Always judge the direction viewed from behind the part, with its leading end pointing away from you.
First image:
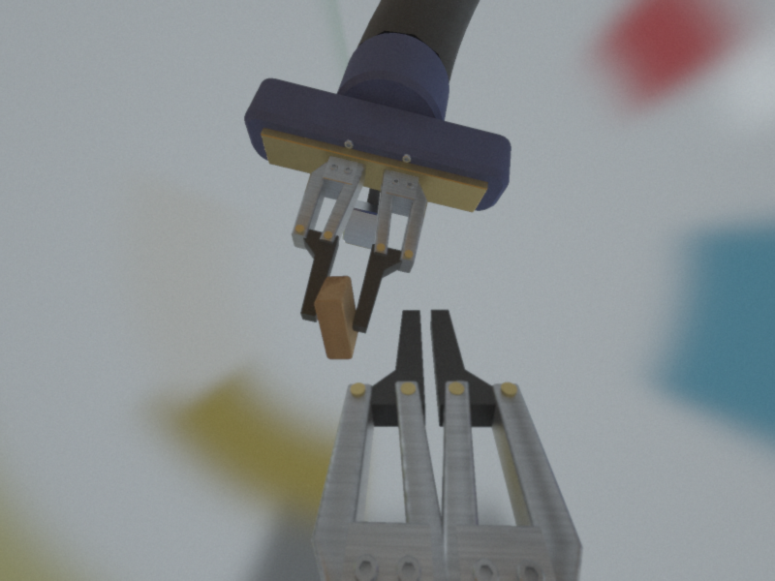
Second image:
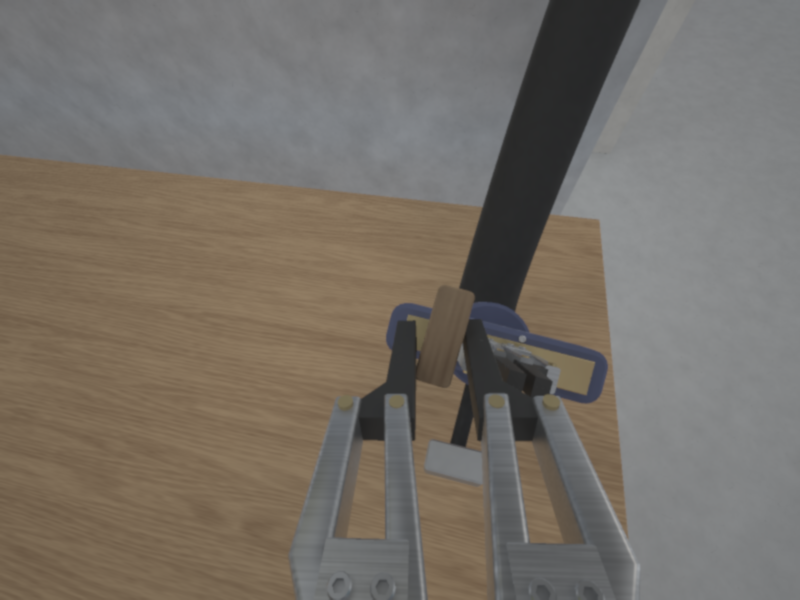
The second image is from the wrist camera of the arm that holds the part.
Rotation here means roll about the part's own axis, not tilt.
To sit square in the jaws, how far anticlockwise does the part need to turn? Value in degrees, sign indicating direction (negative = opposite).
17.0

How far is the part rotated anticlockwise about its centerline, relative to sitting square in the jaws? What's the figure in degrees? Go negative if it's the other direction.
-17.0

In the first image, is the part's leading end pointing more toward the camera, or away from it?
toward
